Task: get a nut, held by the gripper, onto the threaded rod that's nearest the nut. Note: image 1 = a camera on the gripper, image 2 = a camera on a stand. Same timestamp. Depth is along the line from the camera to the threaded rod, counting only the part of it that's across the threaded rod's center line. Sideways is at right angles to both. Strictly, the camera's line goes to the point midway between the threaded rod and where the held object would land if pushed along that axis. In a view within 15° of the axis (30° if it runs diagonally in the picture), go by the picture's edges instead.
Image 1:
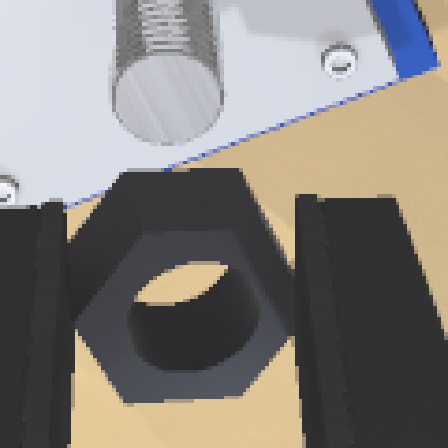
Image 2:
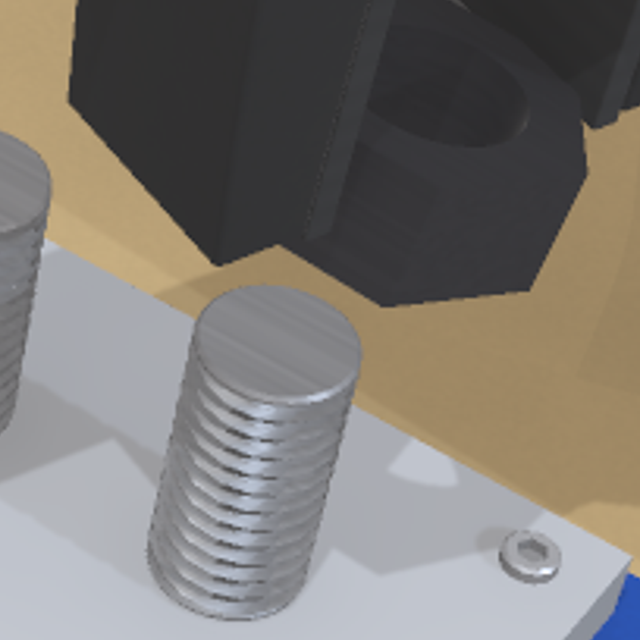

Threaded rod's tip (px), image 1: [167, 99]
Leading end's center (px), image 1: [170, 252]
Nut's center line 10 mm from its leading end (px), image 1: [193, 317]
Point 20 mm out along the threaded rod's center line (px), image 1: [169, 212]
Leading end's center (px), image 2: [378, 205]
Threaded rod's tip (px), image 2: [278, 340]
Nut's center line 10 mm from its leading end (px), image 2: [432, 87]
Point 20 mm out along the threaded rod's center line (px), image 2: [328, 132]
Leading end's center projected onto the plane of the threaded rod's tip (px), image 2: [329, 395]
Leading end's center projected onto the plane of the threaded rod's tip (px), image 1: [169, 147]
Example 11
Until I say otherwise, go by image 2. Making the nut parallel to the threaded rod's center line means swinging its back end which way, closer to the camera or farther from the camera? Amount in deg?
Closer, 8 degrees
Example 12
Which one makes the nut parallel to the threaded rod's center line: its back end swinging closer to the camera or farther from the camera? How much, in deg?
Closer, 8 degrees
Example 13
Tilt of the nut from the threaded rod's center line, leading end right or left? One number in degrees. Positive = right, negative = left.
-8
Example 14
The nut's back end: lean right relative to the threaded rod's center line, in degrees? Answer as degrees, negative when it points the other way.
8
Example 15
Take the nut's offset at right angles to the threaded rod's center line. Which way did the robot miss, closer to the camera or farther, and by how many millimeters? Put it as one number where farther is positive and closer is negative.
-4 mm
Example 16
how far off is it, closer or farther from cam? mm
closer, 4 mm
